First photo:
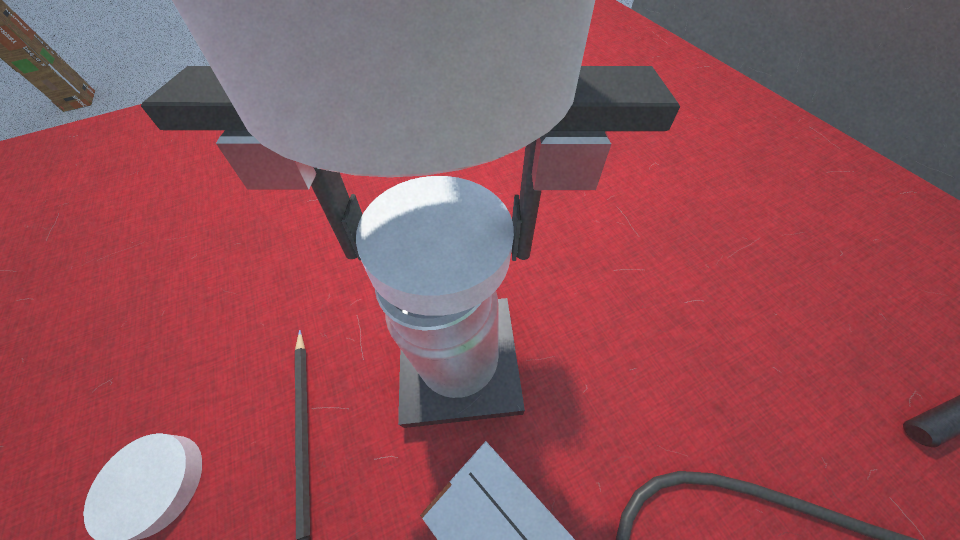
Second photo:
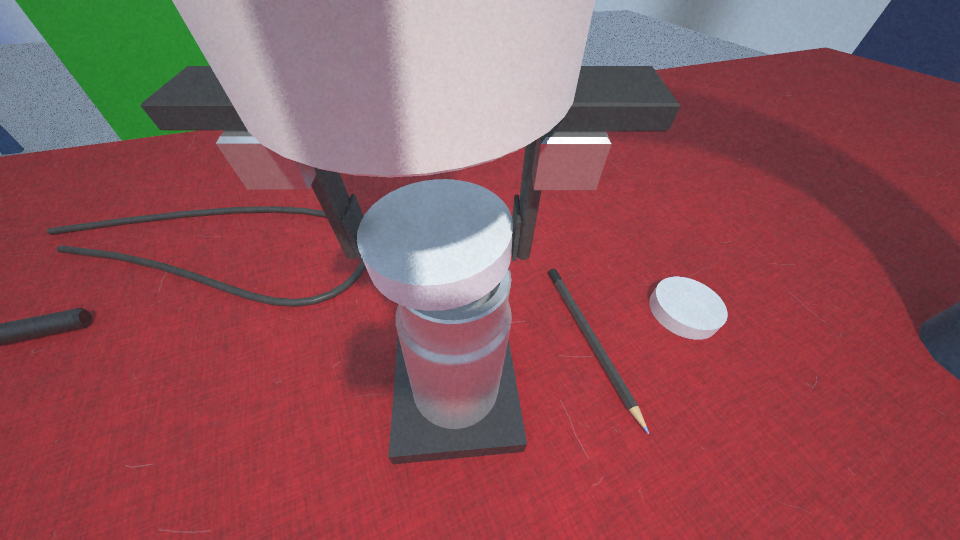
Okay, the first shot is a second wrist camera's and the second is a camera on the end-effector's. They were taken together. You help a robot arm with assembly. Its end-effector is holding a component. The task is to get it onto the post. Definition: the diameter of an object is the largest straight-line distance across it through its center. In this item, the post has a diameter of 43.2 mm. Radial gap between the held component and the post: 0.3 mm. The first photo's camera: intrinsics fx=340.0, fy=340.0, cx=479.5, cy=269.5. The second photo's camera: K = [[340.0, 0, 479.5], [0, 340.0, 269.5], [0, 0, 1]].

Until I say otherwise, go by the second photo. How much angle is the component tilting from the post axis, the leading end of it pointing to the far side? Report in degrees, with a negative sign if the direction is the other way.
2
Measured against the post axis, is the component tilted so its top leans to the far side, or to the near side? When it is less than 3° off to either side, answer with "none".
none
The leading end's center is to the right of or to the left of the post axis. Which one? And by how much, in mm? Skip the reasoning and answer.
Left, 4 mm
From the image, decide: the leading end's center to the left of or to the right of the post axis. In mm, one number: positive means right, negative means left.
-4
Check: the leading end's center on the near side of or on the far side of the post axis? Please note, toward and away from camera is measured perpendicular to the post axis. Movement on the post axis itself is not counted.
Near side
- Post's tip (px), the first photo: (432, 274)
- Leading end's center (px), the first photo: (439, 252)
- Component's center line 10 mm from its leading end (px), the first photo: (436, 232)
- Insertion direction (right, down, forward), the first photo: [0.04, 0.53, 0.85]
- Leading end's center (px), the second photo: (440, 251)
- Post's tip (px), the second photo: (453, 273)
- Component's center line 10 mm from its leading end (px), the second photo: (436, 230)
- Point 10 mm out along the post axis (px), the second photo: (452, 254)
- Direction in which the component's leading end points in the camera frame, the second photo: [0.03, 0.65, 0.76]
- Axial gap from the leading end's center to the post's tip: 12 mm
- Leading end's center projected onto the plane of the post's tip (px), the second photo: (441, 275)
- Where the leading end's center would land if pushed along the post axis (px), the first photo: (443, 271)
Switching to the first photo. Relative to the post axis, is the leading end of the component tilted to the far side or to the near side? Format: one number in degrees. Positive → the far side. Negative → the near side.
-1
